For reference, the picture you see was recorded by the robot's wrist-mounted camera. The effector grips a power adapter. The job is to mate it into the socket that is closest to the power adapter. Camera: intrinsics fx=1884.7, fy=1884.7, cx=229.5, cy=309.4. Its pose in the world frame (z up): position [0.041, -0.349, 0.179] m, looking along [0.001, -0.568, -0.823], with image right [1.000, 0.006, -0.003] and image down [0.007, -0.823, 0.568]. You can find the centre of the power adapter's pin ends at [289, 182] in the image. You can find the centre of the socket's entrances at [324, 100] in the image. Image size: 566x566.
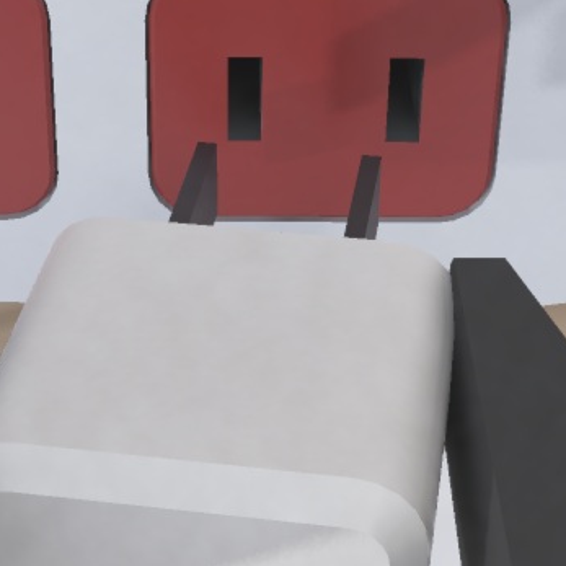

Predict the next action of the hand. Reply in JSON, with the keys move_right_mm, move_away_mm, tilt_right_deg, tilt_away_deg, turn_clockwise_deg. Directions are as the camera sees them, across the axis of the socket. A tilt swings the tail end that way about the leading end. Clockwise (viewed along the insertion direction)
{"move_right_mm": 3.2, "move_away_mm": -3.6, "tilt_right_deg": 9, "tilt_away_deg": 1, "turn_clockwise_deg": 1}

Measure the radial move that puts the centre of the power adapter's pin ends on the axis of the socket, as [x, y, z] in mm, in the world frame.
[2.9, 3.8, 0.0]

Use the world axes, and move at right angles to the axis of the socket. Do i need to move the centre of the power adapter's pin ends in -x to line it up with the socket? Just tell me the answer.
No

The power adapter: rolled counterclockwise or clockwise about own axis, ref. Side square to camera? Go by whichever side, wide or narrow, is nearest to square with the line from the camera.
Counterclockwise

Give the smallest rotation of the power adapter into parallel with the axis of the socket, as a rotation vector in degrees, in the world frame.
[0, 9, 0]

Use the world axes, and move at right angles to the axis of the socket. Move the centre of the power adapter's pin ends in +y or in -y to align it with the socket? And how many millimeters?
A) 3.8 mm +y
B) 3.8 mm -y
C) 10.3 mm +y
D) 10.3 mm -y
A

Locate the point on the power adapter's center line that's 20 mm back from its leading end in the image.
[248, 327]

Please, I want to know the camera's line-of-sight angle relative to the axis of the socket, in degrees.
28°

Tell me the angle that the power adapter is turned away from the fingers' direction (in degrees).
9°

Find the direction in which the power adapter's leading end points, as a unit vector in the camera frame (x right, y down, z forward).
[0.17, -0.56, 0.81]

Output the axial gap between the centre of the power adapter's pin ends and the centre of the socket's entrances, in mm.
6.2 mm

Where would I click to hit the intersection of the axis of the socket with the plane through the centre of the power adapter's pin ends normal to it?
[327, 139]

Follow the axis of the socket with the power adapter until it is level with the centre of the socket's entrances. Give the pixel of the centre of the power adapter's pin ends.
[287, 142]
